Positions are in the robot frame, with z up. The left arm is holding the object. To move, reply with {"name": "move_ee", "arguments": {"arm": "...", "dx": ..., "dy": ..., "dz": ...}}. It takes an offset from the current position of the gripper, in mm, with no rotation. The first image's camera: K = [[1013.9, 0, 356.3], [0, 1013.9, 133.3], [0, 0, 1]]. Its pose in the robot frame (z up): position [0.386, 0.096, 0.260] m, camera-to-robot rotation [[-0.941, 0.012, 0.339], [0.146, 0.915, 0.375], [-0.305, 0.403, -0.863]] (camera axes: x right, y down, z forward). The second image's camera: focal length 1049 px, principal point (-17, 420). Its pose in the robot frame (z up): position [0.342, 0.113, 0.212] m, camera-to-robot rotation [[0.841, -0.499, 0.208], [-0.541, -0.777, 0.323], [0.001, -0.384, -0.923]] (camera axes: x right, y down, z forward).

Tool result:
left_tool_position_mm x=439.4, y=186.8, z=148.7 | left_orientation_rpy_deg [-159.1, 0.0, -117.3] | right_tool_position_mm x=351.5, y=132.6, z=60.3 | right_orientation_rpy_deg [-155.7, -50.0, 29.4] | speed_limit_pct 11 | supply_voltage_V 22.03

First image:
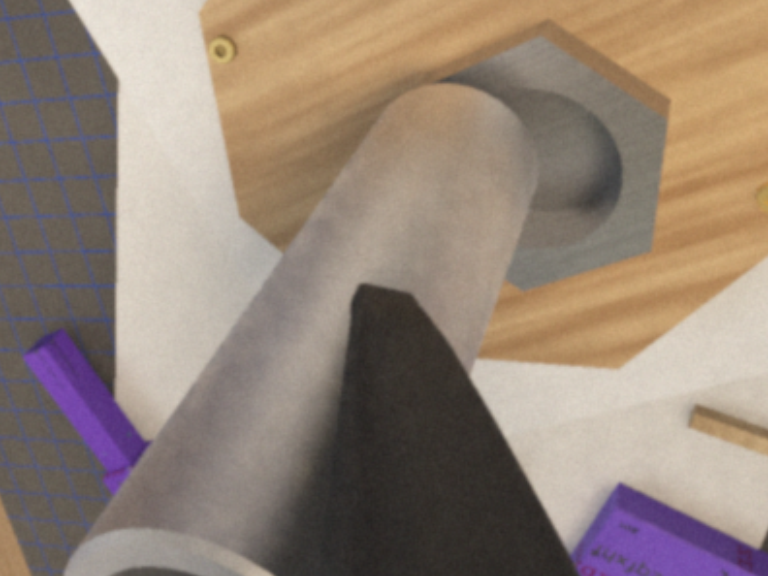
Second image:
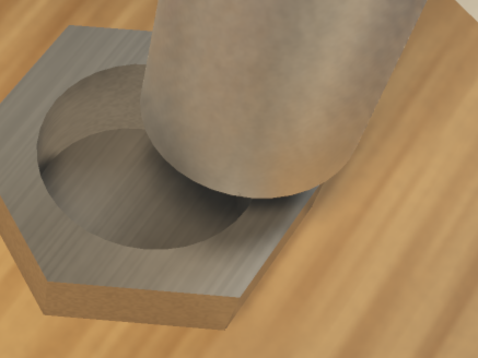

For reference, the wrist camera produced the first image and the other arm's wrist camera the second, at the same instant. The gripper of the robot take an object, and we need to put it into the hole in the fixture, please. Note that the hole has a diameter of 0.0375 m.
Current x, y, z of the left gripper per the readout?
x=439.4, y=186.8, z=148.7
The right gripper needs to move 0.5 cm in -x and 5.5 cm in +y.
{"name": "move_ee", "arguments": {"arm": "right", "dx": -5.0, "dy": 55.0, "dz": 0.0}}
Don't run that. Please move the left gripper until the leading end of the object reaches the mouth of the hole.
{"name": "move_ee", "arguments": {"arm": "left", "dx": -14.7, "dy": 5.6, "dz": -7.3}}
